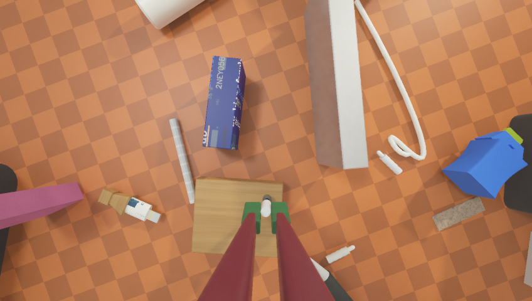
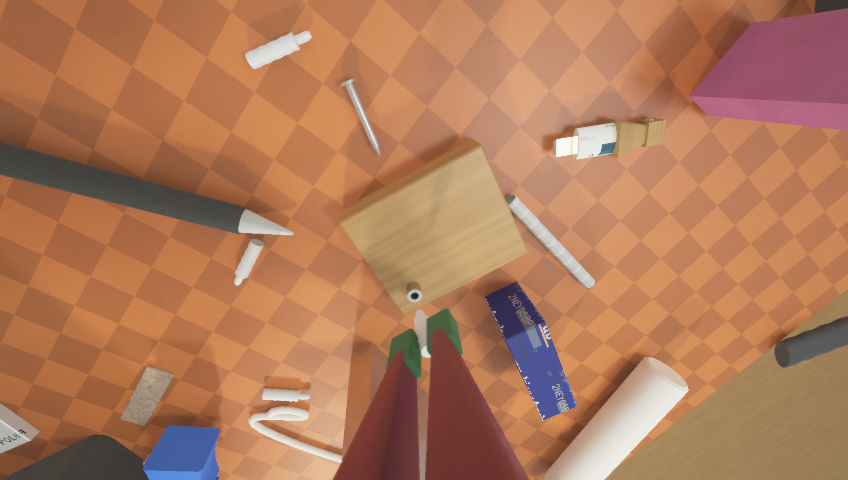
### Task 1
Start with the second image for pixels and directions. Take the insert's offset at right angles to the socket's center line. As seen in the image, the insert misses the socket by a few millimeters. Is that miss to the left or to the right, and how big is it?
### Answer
To the right, 0.8 mm
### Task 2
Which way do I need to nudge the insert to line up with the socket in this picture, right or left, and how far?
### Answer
Left, 0.8 mm
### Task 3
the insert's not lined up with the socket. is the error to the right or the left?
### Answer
to the right
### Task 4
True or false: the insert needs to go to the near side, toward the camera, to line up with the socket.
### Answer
True
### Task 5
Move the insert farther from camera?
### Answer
No
